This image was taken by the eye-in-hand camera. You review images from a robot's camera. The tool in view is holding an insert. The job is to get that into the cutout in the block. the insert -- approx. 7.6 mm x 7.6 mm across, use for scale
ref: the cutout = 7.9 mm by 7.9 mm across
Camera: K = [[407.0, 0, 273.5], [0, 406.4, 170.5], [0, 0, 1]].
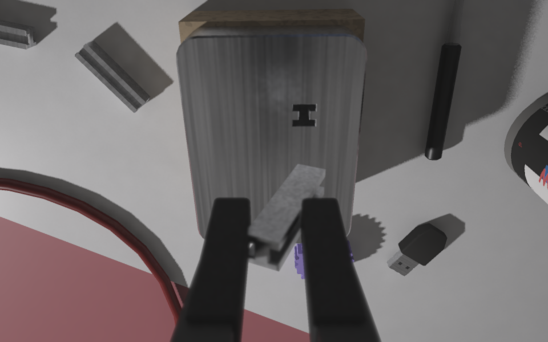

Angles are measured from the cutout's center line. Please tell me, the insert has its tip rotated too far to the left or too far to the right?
Too far to the right.

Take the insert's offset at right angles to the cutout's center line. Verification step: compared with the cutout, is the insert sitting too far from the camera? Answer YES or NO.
YES

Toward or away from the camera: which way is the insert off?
Away from the camera

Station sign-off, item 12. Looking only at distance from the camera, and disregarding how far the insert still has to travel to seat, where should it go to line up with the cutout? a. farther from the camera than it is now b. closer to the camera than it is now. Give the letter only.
b

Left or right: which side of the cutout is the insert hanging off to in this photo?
left

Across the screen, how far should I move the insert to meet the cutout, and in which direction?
0.8 mm to the right

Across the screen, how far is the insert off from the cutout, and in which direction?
0.8 mm to the left
